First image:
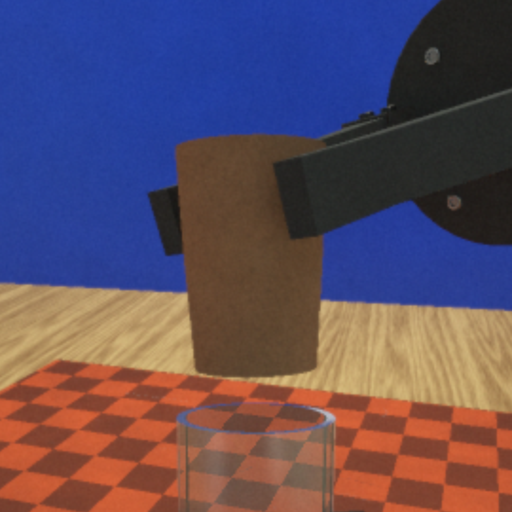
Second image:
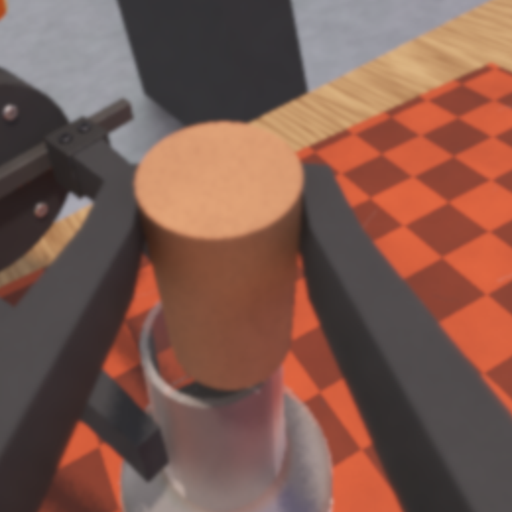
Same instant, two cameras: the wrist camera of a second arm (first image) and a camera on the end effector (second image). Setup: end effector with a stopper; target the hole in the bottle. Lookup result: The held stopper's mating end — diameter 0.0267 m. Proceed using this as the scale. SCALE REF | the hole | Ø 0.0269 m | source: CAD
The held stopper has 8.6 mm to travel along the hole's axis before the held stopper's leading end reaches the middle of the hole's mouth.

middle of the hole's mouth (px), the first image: (256, 416)
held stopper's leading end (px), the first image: (256, 367)
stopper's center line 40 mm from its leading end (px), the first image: (250, 156)
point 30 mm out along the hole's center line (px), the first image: (256, 256)
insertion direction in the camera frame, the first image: [-0.01, 0.99, 0.15]
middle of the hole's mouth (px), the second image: (211, 336)
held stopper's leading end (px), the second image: (231, 332)
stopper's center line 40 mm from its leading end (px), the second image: (219, 181)
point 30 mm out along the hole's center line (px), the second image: (200, 240)
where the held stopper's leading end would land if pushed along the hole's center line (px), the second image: (233, 357)
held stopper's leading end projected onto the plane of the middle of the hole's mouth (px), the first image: (255, 409)
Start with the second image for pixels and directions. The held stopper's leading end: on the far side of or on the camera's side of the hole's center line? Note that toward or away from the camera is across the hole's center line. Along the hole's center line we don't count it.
camera's side
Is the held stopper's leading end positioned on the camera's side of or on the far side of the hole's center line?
camera's side
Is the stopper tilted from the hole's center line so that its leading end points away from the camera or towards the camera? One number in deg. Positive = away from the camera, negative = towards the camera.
-2
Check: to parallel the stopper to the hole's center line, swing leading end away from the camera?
yes
